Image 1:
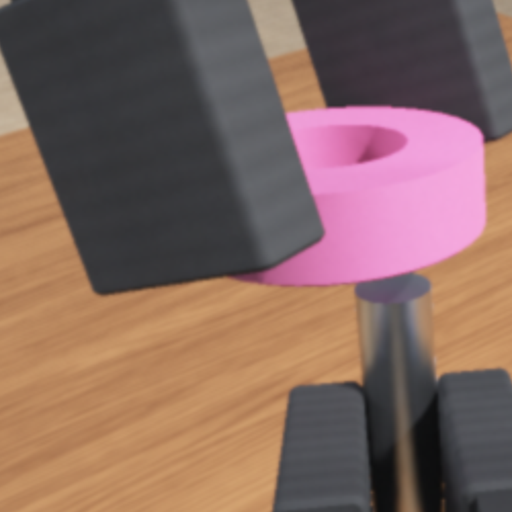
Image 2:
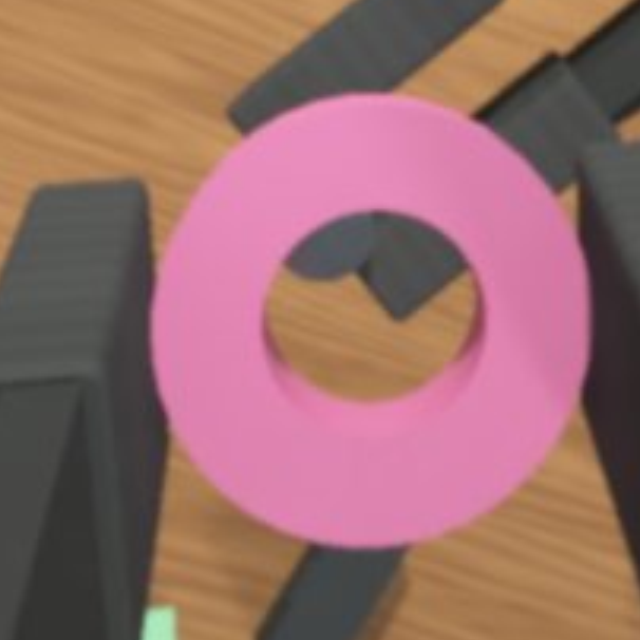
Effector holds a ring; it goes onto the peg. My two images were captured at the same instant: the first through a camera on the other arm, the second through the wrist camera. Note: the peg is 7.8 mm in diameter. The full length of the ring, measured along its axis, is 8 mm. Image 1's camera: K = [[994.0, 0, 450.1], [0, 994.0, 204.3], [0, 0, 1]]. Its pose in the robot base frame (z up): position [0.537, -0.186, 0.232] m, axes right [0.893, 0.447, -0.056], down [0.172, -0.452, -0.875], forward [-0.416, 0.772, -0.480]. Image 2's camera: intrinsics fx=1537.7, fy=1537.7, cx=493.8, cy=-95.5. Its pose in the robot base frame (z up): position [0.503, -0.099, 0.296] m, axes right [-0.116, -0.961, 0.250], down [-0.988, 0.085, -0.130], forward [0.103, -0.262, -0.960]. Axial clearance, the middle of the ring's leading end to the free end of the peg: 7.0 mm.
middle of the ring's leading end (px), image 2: (370,297)
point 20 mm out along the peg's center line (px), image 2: (323,281)
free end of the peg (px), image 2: (323,230)
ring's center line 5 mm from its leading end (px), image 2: (373,312)
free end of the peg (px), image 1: (392,287)
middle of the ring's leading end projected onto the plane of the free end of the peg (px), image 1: (342,292)
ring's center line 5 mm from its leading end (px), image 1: (332,178)
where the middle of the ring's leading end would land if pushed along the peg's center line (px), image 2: (368,279)
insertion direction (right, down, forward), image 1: [0.05, 0.94, 0.33]
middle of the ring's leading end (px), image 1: (336,226)
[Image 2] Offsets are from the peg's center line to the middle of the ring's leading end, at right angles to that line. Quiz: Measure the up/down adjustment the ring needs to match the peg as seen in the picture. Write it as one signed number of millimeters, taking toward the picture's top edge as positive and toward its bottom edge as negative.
+4 mm
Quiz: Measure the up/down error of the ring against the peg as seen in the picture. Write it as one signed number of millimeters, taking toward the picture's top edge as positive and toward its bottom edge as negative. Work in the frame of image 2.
-4 mm
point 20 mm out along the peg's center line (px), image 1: (379,92)
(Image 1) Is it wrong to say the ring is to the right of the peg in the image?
Yes
